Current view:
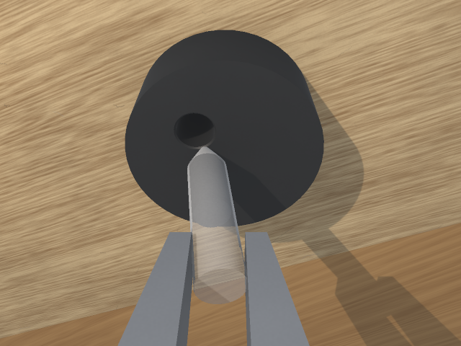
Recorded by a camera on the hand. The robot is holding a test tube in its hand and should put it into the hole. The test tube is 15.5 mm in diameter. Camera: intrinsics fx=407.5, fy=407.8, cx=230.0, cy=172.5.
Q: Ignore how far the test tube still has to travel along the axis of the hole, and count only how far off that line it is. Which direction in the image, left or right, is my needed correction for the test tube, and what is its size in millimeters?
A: Left, 4.8 mm

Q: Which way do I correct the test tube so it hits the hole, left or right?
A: left

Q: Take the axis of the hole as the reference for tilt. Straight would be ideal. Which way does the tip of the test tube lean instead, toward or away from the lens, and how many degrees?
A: Away from the lens, 2°

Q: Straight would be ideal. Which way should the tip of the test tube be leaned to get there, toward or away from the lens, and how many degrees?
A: Toward the lens, 2°

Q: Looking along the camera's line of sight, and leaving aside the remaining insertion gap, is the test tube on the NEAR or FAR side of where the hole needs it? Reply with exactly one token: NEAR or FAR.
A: FAR

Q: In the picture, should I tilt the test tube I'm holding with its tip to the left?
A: No

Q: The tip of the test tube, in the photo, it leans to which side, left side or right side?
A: left
